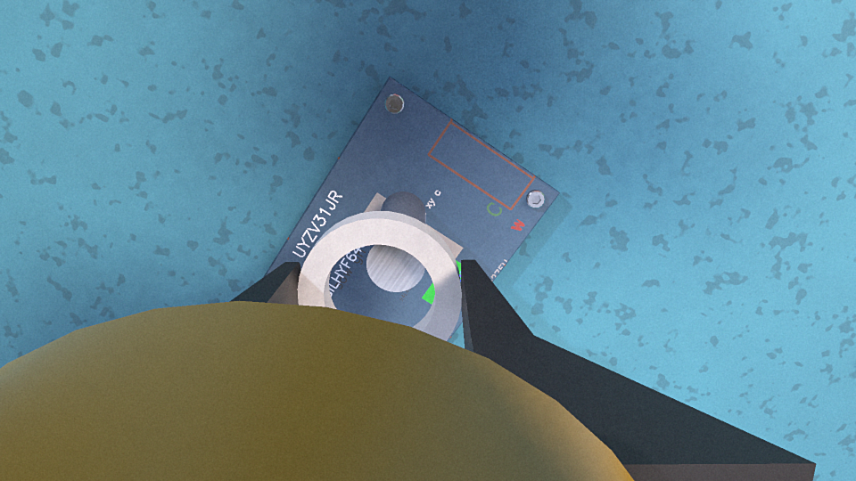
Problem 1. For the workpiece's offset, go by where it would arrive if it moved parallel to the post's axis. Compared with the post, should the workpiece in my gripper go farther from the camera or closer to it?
It should go closer to the camera.

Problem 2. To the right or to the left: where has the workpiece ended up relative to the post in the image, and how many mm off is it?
To the left, 2.3 mm

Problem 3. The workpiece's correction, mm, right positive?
2.3 mm

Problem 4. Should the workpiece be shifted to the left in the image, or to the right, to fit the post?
It should be shifted to the right.
